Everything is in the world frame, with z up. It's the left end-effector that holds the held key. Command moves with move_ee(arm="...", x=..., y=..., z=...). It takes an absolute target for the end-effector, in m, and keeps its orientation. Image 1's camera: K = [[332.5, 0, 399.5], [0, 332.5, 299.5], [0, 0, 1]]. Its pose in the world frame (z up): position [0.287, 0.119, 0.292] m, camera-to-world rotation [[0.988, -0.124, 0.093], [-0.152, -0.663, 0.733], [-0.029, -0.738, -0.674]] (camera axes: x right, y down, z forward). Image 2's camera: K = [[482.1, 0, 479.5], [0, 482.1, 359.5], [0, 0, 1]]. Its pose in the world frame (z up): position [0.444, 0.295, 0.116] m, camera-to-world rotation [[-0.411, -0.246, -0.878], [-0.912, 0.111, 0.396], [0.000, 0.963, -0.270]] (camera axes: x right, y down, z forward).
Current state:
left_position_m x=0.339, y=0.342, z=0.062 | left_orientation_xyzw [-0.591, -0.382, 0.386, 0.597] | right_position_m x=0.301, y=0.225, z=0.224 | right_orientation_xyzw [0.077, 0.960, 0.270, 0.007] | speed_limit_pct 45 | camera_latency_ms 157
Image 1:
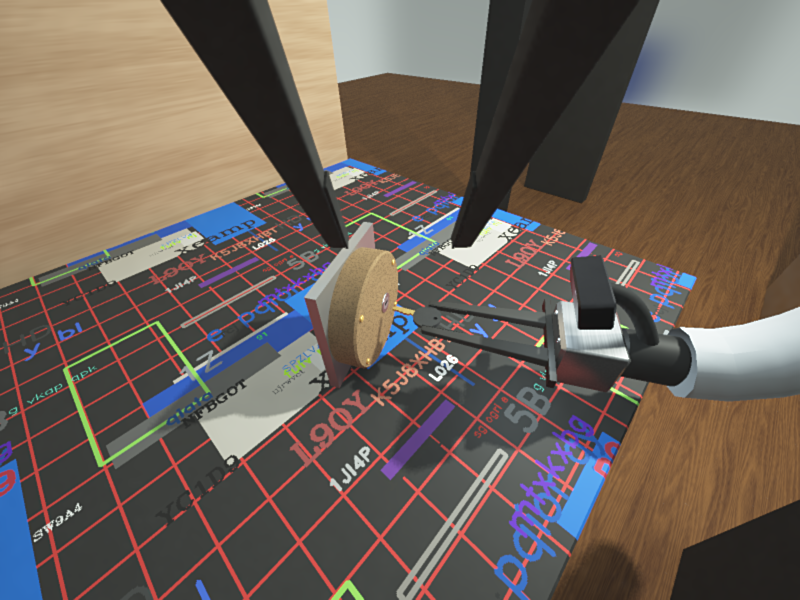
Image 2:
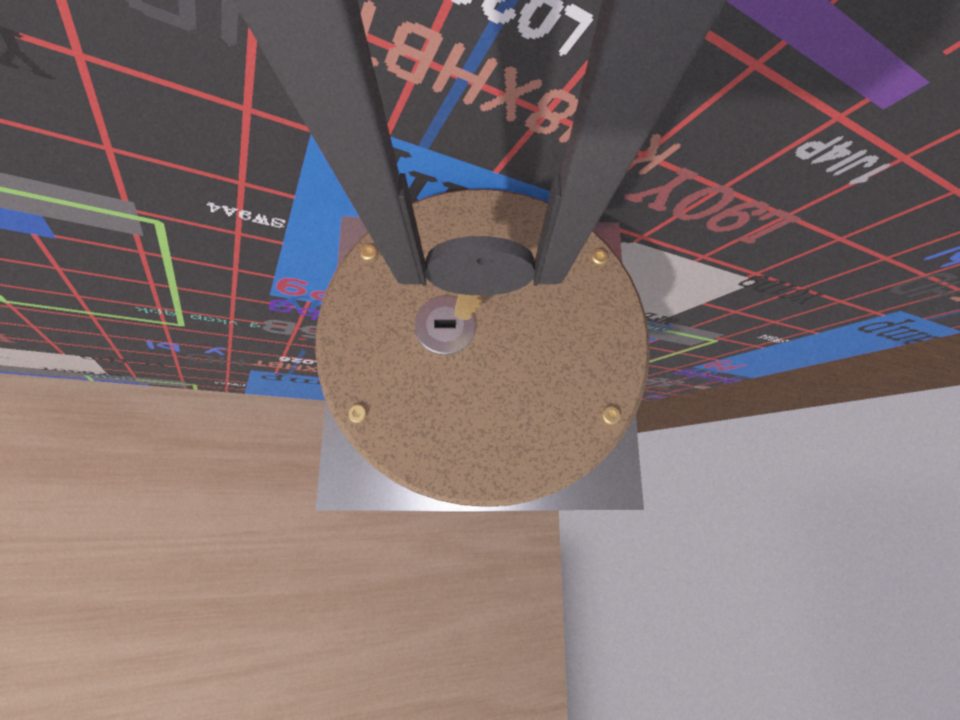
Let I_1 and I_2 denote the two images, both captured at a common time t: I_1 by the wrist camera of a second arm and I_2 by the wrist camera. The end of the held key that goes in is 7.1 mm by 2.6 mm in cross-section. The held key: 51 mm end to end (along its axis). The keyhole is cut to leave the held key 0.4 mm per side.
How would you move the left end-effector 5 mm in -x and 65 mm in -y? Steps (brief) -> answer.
Now at x=0.339, y=0.342, z=0.062
Move by x=-0.005, y=-0.065, z=0.000
x: 0.339 - 0.005 = 0.334
y: 0.342 - 0.065 = 0.277
z: 0.062 + 0.000 = 0.062
=> move_ee(arm="left", x=0.334, y=0.277, z=0.062)
